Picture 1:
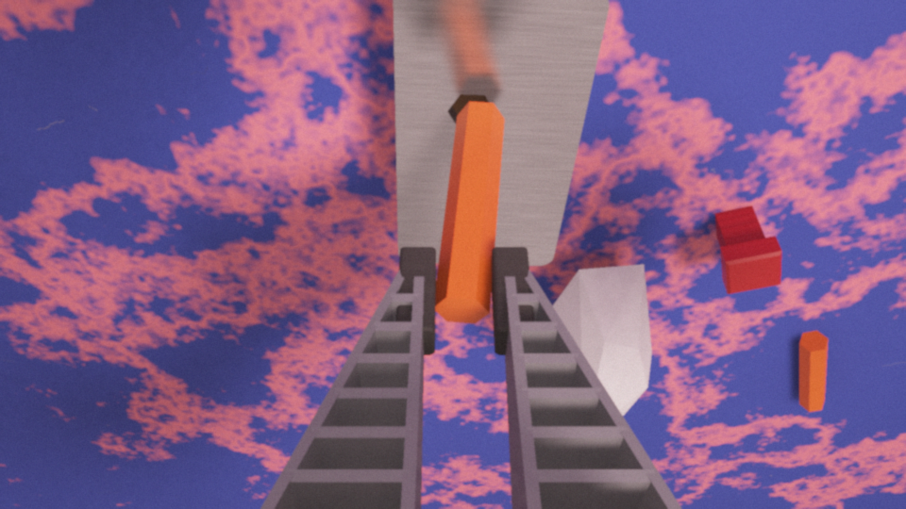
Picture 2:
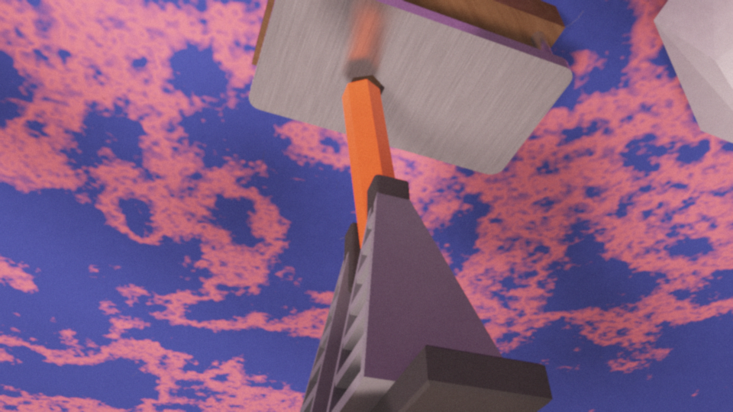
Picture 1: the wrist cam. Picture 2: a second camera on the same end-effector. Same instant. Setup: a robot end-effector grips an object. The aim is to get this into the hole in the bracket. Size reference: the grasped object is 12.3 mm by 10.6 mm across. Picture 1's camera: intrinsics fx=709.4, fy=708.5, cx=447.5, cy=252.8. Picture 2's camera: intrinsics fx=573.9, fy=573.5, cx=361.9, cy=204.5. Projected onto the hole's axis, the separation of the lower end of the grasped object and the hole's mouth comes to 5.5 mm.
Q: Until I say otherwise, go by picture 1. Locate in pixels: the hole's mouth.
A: (471, 112)
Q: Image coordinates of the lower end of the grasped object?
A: (480, 117)
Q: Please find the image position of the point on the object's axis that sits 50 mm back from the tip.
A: (464, 281)
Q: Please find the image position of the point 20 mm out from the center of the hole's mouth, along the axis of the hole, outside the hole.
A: (472, 161)
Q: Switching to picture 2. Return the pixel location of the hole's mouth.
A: (365, 90)
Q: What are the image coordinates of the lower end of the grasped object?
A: (360, 93)
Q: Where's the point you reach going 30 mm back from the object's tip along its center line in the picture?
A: (371, 166)
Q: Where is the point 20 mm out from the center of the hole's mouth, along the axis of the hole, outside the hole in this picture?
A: (365, 129)
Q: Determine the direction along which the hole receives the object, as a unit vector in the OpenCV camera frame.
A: [0.00, -0.74, 0.67]
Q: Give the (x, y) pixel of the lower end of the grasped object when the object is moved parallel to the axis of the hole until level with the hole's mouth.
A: (360, 82)
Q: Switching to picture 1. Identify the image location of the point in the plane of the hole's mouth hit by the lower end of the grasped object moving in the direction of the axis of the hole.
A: (480, 104)
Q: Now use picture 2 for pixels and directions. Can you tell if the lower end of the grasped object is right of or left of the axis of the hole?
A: left
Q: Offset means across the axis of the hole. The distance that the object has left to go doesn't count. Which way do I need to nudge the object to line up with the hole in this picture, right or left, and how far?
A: Right, 1.6 mm
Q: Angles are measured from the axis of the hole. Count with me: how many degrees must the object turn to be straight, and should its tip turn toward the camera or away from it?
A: 8 degrees, away from the camera.
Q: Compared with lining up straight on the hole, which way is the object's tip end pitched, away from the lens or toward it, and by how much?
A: Toward the lens, 8°
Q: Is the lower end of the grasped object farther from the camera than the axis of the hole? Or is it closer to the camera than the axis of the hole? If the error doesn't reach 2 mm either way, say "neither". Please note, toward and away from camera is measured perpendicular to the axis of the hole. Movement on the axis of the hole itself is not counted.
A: closer
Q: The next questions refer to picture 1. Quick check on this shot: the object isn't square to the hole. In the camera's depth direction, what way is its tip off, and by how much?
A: Toward the camera, 8°
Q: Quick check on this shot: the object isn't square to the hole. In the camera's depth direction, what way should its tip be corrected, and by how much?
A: Away from the camera, 8°
